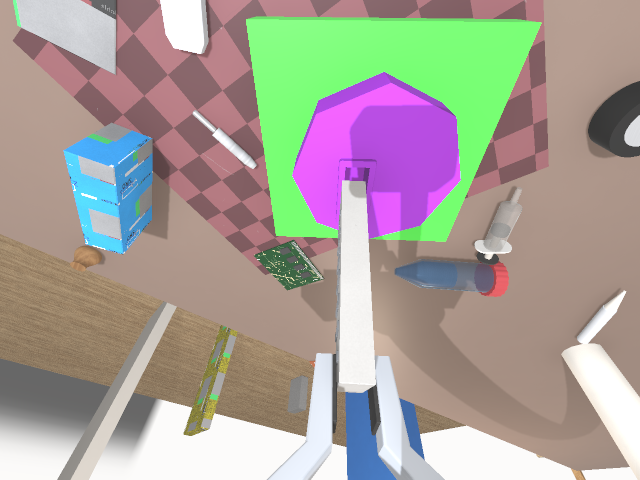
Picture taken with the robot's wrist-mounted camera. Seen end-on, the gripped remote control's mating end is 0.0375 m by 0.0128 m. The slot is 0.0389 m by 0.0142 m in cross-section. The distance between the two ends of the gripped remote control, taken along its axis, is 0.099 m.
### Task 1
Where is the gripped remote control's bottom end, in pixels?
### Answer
(350, 203)
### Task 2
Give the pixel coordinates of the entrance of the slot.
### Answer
(354, 195)
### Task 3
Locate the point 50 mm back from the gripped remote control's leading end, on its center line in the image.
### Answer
(351, 278)
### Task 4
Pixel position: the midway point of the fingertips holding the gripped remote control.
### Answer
(351, 362)
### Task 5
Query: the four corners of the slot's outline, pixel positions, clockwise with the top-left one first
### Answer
(345, 167), (369, 167), (362, 220), (341, 219)
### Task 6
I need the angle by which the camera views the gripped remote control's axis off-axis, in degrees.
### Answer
49 degrees
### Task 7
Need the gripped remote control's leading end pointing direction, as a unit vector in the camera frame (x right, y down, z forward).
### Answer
[0.06, -0.83, 0.55]
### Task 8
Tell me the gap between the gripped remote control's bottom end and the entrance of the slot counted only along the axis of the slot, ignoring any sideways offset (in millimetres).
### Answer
9.4 mm
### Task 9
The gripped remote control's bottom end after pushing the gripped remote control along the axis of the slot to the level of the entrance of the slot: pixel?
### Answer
(350, 194)
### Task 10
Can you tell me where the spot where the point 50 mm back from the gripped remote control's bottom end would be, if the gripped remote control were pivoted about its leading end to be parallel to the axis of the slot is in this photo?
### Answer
(355, 264)
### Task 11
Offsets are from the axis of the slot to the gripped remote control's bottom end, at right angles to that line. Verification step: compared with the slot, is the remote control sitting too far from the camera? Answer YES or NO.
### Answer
NO
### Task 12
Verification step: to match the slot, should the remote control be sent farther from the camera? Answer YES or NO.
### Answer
YES
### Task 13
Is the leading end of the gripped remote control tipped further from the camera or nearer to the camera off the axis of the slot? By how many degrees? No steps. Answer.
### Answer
Nearer, 14 degrees
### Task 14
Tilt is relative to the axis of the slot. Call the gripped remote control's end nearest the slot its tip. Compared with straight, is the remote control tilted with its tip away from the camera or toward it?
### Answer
It's tilted with its tip toward the camera.
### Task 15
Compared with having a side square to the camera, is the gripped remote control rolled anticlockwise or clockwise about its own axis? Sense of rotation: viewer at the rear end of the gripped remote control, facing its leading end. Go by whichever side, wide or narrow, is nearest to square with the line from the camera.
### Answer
Clockwise
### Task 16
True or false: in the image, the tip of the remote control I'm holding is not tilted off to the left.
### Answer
True
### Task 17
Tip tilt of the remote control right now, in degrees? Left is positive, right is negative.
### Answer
-3°
